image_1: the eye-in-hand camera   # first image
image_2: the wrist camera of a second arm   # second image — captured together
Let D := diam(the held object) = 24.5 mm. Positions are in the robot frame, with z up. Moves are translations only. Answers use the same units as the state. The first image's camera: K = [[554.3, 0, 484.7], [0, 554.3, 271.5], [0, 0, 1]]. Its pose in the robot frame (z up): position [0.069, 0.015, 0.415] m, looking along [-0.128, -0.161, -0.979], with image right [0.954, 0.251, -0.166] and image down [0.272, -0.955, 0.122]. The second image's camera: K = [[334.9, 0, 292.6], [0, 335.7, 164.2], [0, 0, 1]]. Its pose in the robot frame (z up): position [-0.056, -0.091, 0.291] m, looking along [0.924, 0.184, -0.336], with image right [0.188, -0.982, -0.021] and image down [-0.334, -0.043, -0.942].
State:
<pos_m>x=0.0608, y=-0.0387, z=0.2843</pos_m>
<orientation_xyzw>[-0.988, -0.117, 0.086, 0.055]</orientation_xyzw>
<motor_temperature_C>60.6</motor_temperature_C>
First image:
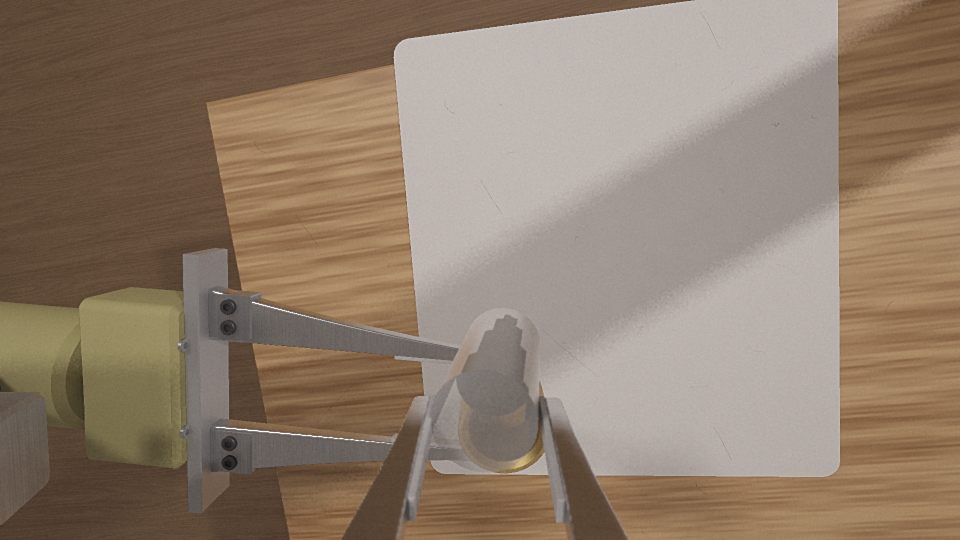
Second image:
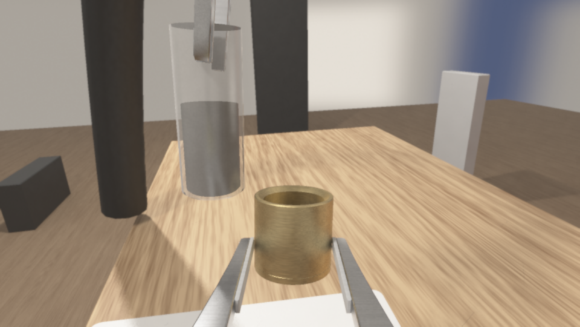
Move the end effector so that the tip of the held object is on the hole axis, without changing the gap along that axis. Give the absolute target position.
x=0.0693, y=-0.0695, z=0.2827
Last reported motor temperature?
60.6 C
